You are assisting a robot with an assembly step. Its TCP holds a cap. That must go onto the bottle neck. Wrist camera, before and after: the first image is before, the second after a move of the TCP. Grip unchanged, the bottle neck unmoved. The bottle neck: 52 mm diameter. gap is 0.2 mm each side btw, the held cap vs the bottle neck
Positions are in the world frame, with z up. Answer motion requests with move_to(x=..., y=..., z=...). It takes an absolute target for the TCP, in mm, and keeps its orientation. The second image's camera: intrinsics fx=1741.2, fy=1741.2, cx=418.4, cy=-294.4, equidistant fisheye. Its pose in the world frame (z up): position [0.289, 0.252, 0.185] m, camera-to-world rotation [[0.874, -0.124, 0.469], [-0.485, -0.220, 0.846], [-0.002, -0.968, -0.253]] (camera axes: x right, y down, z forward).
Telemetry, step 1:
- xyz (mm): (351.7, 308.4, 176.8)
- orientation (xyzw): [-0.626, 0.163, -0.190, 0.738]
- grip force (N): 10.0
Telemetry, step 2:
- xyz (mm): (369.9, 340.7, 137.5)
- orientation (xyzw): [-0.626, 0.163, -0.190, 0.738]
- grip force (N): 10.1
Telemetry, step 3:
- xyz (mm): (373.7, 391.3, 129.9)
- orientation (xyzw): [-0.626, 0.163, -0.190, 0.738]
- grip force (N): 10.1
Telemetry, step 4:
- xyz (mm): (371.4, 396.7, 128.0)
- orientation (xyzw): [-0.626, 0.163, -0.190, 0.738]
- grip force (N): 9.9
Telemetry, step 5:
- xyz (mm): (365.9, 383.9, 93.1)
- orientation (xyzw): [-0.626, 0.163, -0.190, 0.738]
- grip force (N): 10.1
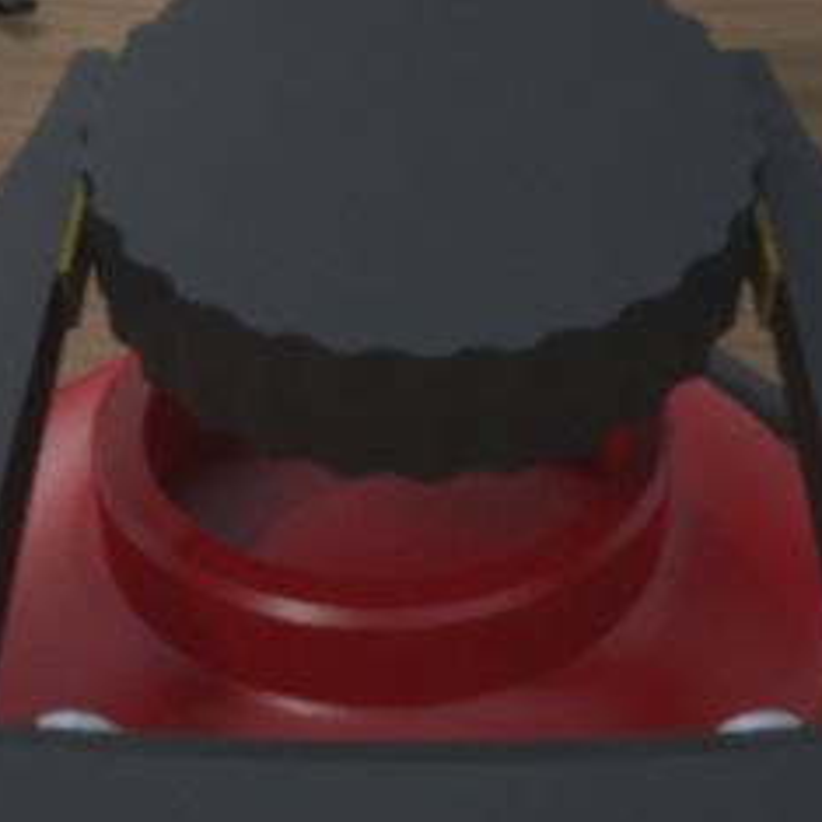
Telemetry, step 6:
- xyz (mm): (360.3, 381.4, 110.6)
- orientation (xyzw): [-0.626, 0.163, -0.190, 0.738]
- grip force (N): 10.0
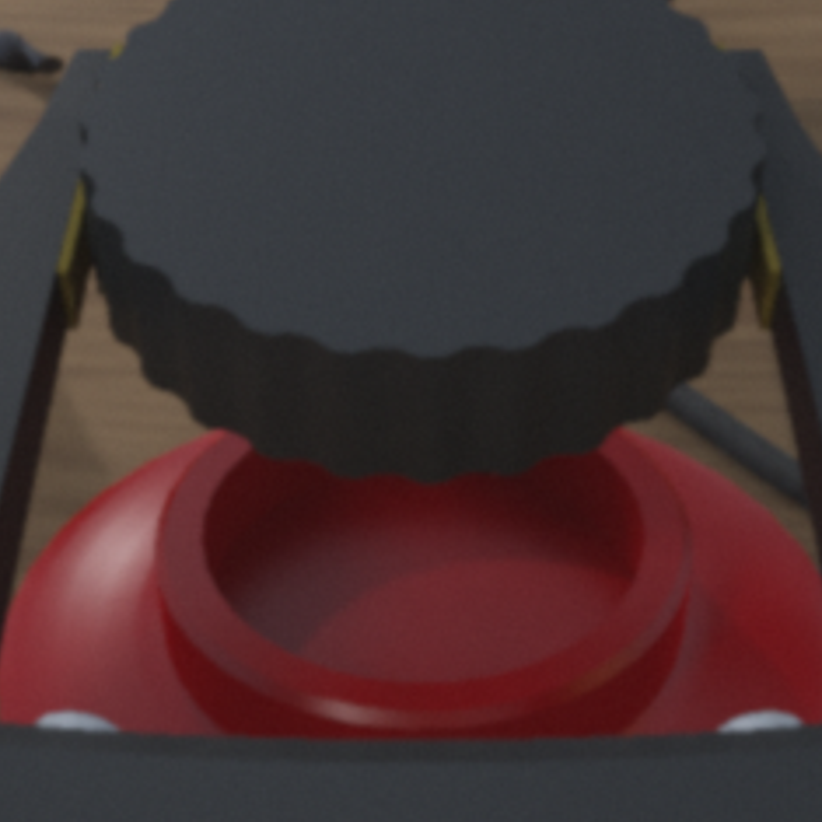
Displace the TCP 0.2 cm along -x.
move_to(x=358.3, y=381.4, z=110.6)

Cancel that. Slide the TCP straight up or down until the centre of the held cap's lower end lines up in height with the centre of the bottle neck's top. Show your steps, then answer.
Now at (360.3, 381.4, 110.6)
Move by (0.0, 0.0, -33.8)
x: 360.3 + 0.0 = 360.3
y: 381.4 + 0.0 = 381.4
z: 110.6 - 33.8 = 76.8
Answer: move_to(x=360.3, y=381.4, z=76.8)

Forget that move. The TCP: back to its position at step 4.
move_to(x=371.4, y=396.7, z=128.0)

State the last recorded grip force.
10.0 N
